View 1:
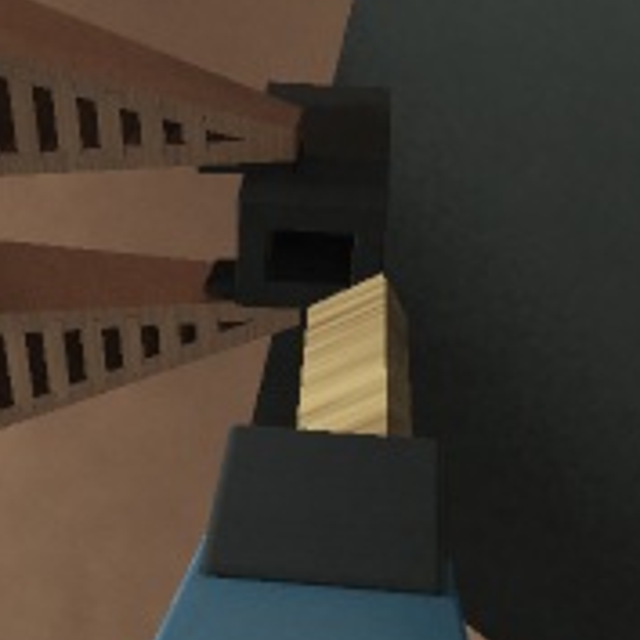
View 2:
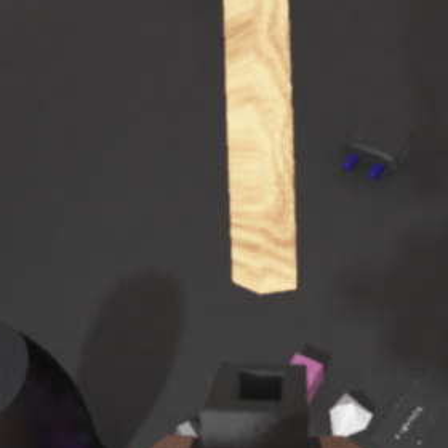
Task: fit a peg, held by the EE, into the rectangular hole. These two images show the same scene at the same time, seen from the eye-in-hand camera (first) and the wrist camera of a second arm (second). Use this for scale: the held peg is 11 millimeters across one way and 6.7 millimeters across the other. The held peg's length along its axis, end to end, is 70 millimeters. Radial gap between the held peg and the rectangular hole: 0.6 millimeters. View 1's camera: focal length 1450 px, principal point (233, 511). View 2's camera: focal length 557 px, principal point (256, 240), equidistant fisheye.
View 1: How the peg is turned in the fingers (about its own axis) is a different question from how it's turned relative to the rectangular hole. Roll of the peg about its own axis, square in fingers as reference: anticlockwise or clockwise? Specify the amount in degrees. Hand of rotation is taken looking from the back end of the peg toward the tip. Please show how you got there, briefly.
Across its tip, its midline runs from (319, 328) to (395, 294)
Square in the fingers, that would run from (315, 309) to (398, 313)
So it's rolled about 30° anticlockwise
Final answer: 30° anticlockwise
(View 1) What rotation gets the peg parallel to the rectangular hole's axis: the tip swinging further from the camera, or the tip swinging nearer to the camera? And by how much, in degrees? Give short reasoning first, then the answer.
If it were straight, the peg would be seen about 26° from end-on
It's seen about 24° from end-on
Its back end leans 26 - 24 = 2° nearer to the camera, so its tip points further from the camera
Final answer: 2° nearer
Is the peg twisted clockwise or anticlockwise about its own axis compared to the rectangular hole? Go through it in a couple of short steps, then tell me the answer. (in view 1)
Across its tip, its midline runs from (319, 328) to (395, 294)
Matched to the rectangular hole, that would run from (315, 309) to (398, 314)
So it's rolled about 30° anticlockwise
Final answer: anticlockwise
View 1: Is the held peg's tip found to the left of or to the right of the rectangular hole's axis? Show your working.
Tip at (357, 311), rectangular hole at (309, 258)
Gap along the axis ≈ 15.7 mm
Pushed straight in, it lands at (360, 263)
Its miss has a component of 51.1 px to the right
Scale that way ≈ 7.1 px/mm
Offset = 51.1 / 7.1 = 7.2 mm
Final answer: right
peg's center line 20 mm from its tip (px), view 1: (355, 378)
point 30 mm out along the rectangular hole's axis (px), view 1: (295, 356)
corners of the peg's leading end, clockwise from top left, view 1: (308, 307), (384, 272), (406, 315), (331, 349)
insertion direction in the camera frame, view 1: [0.10, -0.55, 0.83]
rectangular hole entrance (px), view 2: (258, 384)
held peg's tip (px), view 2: (263, 284)
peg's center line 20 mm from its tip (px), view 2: (260, 169)
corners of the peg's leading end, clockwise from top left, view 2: (233, 281), (266, 277), (296, 288), (260, 293)
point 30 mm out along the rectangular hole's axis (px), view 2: (260, 206)
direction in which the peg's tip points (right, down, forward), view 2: [0.03, 0.99, 0.14]
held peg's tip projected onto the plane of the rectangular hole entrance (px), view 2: (262, 368)
